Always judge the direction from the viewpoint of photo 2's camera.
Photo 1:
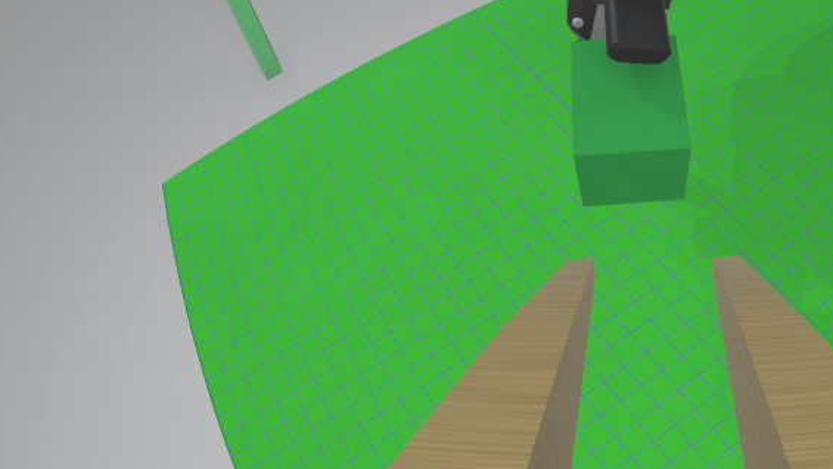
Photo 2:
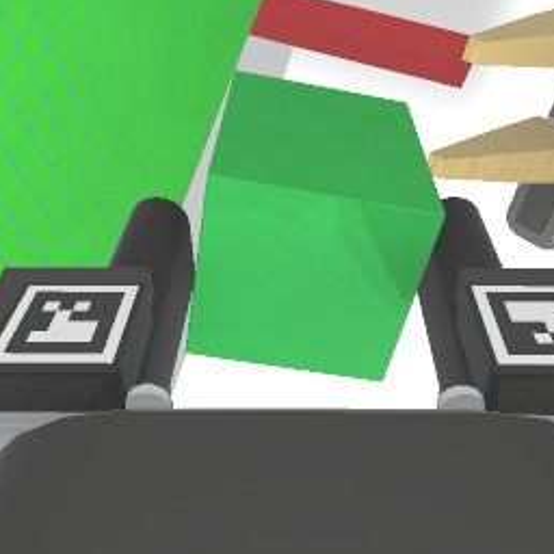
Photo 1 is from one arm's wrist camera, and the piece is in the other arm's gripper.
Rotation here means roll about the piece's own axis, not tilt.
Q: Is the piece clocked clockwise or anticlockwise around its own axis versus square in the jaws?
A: clockwise
